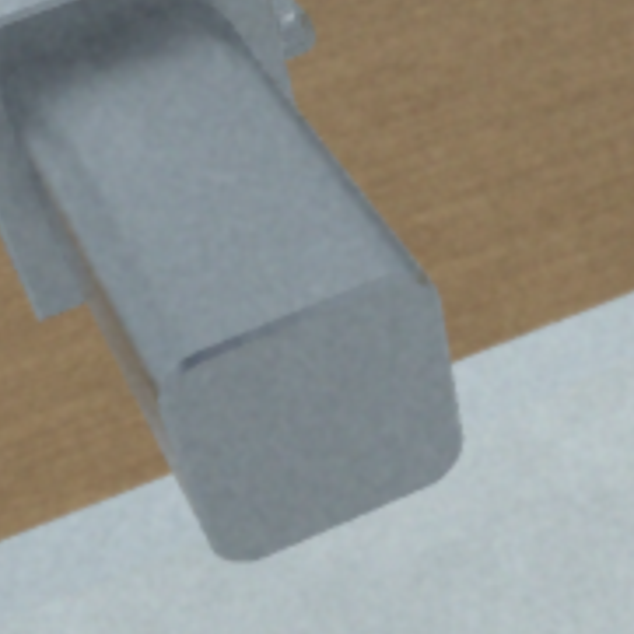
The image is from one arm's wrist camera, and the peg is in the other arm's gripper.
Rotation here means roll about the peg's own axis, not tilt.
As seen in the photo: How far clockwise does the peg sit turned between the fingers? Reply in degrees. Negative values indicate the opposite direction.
2.4
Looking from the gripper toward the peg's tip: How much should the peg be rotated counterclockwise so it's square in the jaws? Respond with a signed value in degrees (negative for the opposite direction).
-2.4
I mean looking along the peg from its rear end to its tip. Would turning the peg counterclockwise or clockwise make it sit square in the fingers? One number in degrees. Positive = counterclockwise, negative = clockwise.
-2.4
